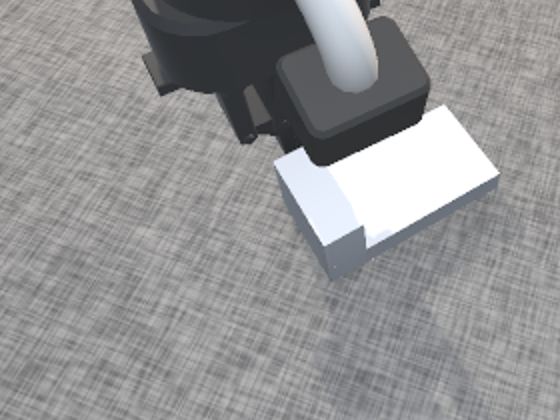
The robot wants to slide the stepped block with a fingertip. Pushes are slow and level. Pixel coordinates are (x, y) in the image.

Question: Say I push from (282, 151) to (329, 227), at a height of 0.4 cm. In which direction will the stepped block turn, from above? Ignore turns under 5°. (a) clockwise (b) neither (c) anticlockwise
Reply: c
